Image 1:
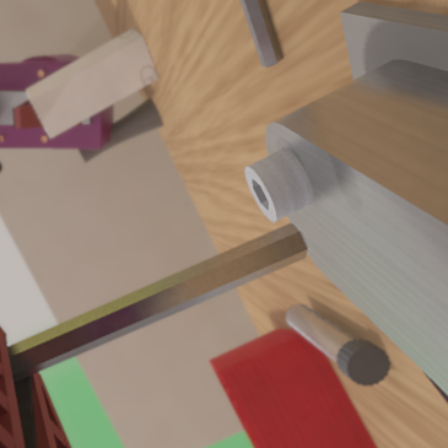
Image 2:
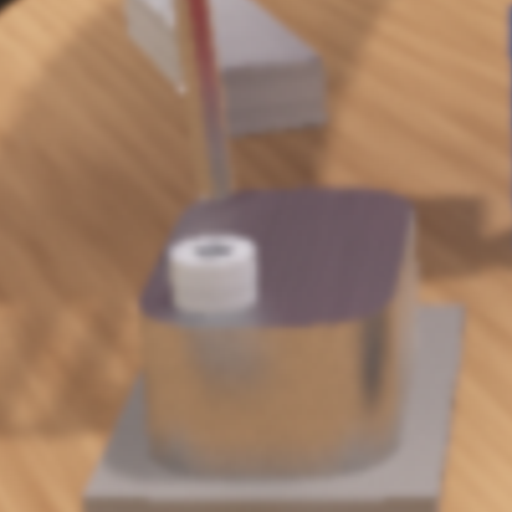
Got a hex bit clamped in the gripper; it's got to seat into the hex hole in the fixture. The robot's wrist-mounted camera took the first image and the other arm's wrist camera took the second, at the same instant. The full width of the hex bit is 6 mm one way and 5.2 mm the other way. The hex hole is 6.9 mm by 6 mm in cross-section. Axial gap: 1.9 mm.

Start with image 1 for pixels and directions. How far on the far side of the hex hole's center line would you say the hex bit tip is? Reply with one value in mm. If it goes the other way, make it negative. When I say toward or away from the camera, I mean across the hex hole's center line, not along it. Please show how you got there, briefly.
Image 1: tip at (300, 239), hex hole at (260, 194)
Image 2: tip at (216, 195), hex hole at (212, 250)
Let g be the gap along the axis, d the offset away from image 1's camera, and s the offset downward in image 1
s ≈ 9.9 mm
In image 1 it looks -2.2 mm out along the axis: 0.97 g + 0.23 d - 0.01 s = -2.2
In image 2 it looks 8.2 mm out along the axis: 0.95 g - 0.28 d + 0.14 s = 8.2
Solving: g = 2.0 mm, d = -17.6 mm
Answer: -17.6
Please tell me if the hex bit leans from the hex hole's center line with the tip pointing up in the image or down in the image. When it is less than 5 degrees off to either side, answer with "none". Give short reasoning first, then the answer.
Tip at (300, 239)
30 mm back along its center line: (124, 315)
If it were straight, that would be at (128, 323)
The difference has a component of 8.9 px up in the image
At about 6.14 px/mm, that's 8.9 / 6.14 = 1.4 mm
Its rear end leans asin(1.4 / 30) = 3° that way, so its tip points down in the image
Answer: none
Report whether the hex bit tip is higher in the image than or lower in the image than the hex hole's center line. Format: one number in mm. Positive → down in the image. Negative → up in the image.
9.9
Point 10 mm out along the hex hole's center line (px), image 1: (211, 219)
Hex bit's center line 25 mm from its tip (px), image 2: (195, 31)
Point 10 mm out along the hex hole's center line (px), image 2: (207, 182)
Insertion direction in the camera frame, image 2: [0.09, 0.96, 0.25]
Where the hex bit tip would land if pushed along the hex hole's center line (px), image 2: (217, 207)
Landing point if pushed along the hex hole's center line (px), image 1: (312, 233)
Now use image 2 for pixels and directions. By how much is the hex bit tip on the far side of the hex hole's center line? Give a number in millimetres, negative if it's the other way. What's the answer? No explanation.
20.1
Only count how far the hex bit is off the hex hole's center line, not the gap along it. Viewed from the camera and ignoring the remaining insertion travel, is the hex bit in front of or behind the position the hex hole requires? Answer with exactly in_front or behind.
behind
